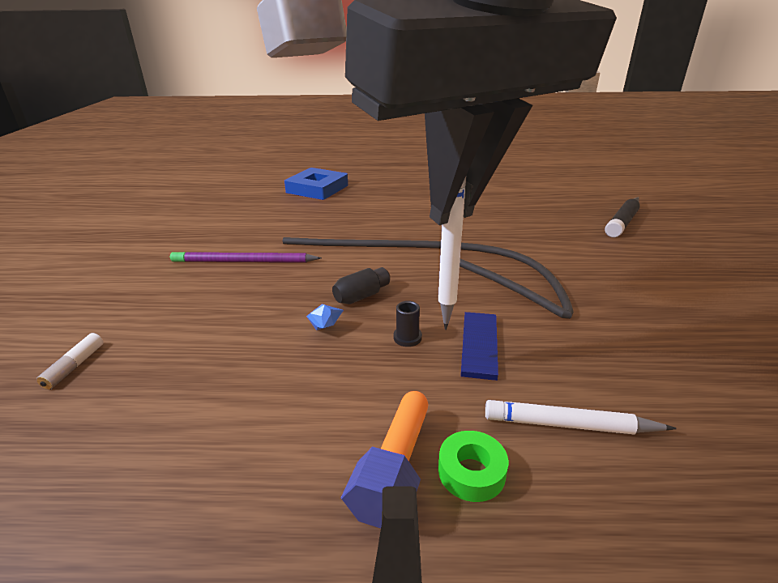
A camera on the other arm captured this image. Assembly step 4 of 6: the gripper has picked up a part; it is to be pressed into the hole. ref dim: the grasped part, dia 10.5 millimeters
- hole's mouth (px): (408, 306)
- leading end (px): (445, 329)
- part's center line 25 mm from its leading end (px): (447, 294)
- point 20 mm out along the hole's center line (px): (408, 280)
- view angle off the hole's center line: 56 degrees
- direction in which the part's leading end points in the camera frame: [0.01, 0.85, 0.53]
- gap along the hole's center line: 4.6 mm
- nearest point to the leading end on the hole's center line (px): (408, 301)
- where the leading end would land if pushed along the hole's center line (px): (445, 335)
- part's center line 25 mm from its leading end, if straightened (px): (447, 294)
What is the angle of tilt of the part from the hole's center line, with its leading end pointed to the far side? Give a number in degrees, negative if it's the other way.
0
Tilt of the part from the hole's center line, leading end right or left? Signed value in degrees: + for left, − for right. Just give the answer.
0
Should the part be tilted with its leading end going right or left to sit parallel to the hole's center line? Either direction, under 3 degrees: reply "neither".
neither
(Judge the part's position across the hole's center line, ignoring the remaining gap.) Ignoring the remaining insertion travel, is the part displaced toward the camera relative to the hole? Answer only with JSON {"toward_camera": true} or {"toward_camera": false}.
{"toward_camera": true}
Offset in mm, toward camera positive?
29.5 mm
